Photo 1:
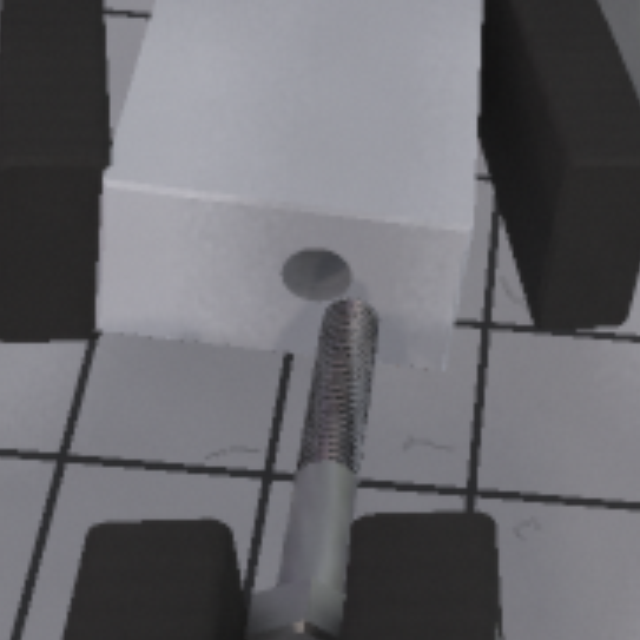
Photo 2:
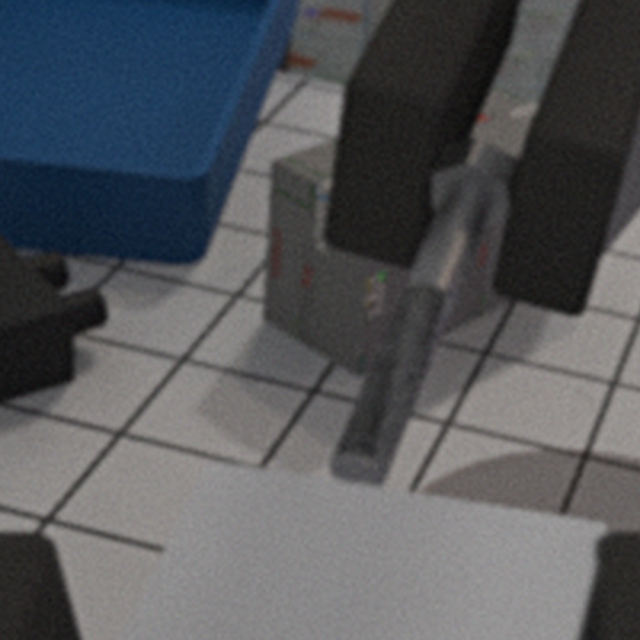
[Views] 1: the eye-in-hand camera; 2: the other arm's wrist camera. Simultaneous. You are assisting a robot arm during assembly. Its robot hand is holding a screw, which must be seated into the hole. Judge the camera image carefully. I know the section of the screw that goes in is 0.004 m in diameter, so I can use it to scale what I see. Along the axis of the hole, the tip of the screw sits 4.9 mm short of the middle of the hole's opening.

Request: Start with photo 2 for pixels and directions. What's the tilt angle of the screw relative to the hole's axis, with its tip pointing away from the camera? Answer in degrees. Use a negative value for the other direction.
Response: +5

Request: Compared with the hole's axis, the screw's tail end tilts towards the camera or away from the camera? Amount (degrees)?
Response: towards, 5 degrees

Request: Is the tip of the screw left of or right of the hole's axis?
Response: left

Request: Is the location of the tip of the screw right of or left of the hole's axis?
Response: left
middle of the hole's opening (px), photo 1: (316, 275)
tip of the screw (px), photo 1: (351, 319)
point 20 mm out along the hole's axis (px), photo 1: (287, 486)
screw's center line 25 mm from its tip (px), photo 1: (310, 584)
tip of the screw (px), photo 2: (356, 475)
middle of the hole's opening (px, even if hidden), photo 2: (374, 544)
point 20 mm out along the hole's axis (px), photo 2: (454, 337)
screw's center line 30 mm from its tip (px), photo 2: (476, 180)
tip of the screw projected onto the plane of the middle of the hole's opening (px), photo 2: (333, 530)
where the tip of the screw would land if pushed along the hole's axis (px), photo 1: (356, 272)

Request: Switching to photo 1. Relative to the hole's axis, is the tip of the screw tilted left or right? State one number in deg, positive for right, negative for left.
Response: +1
